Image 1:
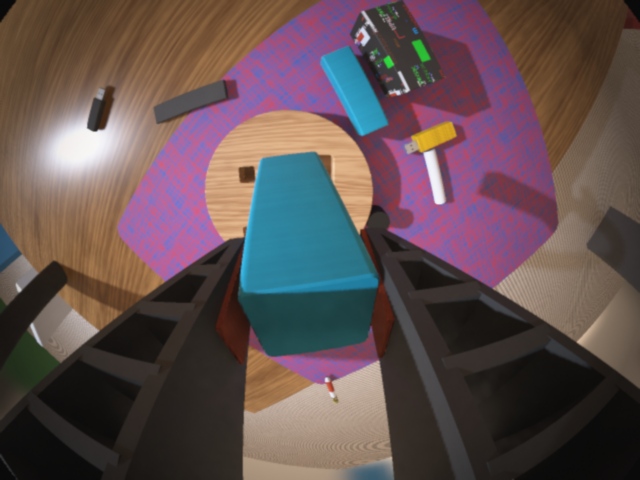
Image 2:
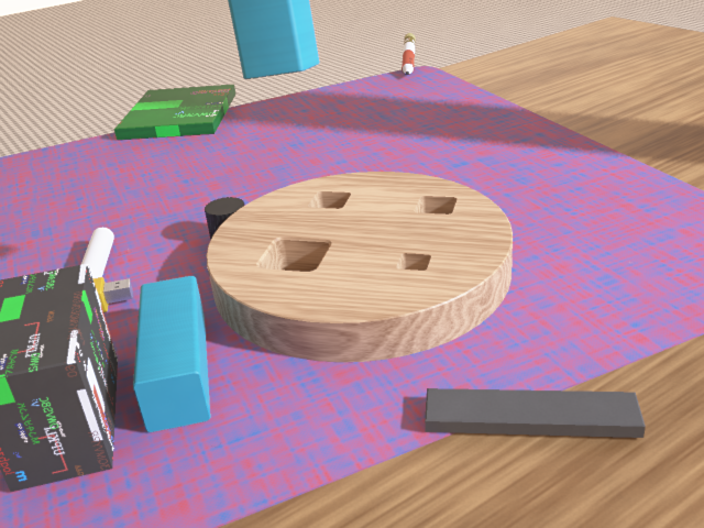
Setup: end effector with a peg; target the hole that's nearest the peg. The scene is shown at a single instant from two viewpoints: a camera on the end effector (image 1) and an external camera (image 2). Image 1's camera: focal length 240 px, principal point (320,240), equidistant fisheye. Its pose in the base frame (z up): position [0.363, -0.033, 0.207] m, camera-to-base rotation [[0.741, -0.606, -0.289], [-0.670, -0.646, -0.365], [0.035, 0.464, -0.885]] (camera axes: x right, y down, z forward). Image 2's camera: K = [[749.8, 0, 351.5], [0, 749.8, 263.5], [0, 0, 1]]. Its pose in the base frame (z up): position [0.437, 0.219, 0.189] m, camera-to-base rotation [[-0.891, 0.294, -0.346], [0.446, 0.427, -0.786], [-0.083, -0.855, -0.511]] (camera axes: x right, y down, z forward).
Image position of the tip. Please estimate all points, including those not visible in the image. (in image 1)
(291,180)
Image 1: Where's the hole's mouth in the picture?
(315,172)
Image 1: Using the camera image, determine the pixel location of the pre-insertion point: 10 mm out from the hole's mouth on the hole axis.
(316,174)
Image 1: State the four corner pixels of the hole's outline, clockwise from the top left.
(298,155), (333,155), (332,188), (299,188)
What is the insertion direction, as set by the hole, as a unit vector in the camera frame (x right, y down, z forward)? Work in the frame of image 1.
[-0.03, -0.46, 0.89]
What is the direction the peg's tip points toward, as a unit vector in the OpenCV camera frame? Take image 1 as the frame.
[-0.16, -0.60, 0.78]
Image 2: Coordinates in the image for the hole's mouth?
(294,253)
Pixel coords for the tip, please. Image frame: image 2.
(282,71)
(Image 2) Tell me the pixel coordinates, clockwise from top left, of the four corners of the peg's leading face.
(243,79), (264,71), (319,63), (302,71)
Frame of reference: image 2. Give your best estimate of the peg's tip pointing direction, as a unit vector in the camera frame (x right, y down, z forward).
[0.16, 0.93, 0.33]
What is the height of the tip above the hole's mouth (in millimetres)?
88.6 mm
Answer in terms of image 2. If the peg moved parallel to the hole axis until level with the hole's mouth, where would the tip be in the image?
(309,272)
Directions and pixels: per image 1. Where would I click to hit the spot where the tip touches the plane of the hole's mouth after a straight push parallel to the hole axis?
(300,154)
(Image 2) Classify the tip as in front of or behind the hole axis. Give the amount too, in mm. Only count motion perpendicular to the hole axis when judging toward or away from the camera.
In front, 17.9 mm
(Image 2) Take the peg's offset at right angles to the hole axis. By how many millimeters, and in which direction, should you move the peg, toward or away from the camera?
17.9 mm away from the camera
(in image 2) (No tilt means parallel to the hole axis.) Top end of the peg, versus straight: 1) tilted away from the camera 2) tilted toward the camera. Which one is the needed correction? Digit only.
2
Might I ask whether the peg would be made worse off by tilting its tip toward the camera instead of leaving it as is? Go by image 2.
Yes
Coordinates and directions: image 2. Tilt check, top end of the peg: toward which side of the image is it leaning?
Left
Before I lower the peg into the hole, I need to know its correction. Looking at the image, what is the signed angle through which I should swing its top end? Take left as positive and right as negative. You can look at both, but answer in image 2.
-2.8°
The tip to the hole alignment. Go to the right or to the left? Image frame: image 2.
Left
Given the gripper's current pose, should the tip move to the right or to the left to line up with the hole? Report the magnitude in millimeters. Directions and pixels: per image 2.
Left, 5.3 mm
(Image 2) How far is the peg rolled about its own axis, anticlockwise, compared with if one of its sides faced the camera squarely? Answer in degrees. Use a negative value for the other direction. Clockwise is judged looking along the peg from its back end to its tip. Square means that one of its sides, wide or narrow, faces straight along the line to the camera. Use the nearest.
-18.8
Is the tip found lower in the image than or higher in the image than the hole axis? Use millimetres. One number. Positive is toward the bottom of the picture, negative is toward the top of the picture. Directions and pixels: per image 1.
-14.5
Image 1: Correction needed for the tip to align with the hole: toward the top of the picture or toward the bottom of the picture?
Down
